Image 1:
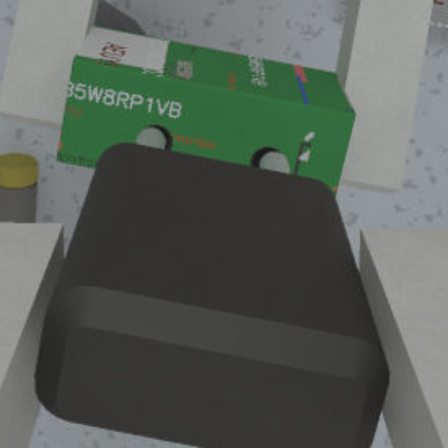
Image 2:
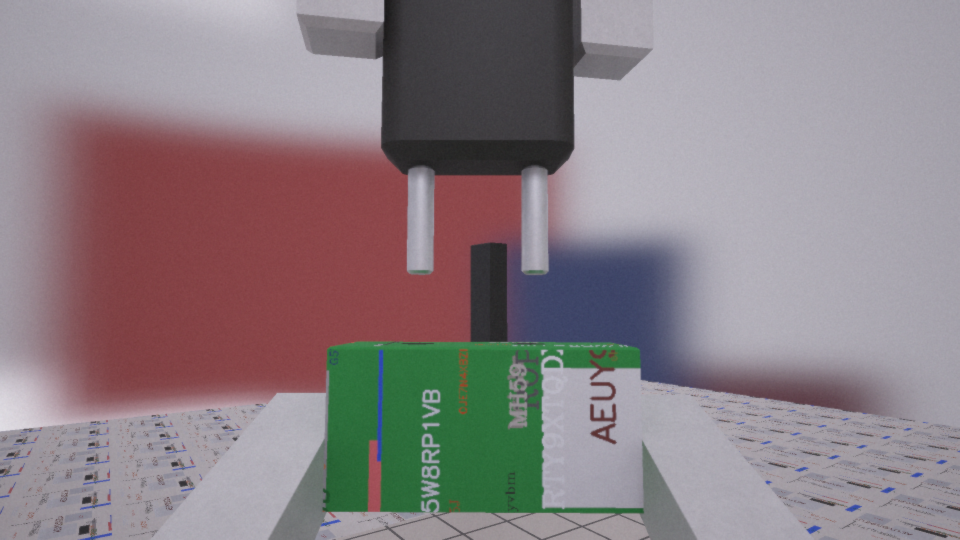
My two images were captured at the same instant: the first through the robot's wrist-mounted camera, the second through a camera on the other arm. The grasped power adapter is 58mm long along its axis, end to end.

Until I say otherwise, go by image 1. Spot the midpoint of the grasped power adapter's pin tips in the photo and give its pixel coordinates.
[212, 152]

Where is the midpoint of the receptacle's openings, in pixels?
[211, 152]

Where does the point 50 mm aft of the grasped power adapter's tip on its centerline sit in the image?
[210, 345]

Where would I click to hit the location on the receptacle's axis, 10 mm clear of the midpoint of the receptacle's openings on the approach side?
[211, 176]

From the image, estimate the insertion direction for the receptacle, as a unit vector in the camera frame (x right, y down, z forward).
[0.05, -0.22, 0.98]

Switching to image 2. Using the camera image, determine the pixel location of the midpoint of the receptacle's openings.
[473, 343]

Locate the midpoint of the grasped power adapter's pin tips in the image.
[477, 274]

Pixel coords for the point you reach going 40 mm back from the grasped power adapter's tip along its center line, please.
[478, 42]

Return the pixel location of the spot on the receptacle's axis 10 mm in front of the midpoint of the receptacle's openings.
[473, 285]

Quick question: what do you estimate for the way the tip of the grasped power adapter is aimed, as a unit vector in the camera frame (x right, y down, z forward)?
[0.00, 1.00, -0.09]

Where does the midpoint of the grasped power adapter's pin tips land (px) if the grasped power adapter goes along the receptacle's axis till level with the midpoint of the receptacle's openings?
[477, 345]

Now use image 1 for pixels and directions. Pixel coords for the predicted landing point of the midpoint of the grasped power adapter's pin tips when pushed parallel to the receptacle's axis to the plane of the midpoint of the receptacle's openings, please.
[212, 125]

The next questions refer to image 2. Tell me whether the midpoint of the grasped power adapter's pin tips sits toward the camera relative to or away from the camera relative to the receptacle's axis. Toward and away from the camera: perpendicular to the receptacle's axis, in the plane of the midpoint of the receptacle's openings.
Toward

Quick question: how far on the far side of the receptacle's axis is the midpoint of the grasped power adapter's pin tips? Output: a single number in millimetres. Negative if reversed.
-5

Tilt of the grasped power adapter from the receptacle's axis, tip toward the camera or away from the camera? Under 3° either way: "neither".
neither

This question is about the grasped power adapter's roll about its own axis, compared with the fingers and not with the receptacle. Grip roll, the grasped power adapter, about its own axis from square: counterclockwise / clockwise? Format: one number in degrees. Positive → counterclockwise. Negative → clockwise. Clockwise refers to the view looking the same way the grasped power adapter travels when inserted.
-11.0

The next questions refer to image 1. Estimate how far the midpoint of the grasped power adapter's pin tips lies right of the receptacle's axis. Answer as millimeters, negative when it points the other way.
0

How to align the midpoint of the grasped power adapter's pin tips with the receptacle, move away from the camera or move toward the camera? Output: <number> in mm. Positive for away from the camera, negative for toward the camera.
5

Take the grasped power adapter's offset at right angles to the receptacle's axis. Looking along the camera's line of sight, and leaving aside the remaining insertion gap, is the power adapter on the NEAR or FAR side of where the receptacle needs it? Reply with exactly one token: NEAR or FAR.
NEAR
